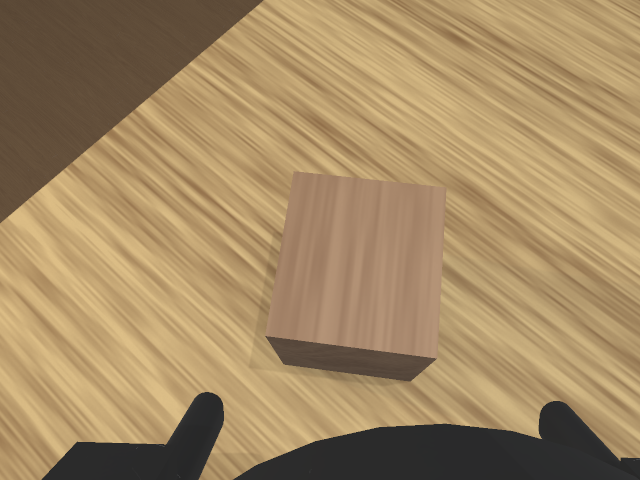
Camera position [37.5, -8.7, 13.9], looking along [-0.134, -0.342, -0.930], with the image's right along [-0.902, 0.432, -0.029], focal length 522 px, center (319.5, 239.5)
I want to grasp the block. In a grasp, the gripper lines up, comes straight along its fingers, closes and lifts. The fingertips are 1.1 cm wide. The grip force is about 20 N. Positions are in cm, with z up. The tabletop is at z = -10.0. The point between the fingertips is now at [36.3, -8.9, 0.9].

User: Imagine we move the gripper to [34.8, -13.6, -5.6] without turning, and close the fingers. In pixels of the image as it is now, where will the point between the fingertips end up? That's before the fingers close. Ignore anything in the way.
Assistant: [342, 290]

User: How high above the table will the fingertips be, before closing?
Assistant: 4.4 cm

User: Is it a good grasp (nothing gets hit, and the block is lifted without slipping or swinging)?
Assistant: Yes

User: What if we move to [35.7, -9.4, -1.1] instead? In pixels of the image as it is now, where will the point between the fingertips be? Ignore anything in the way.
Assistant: [384, 390]

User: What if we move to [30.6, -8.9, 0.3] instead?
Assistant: [570, 315]
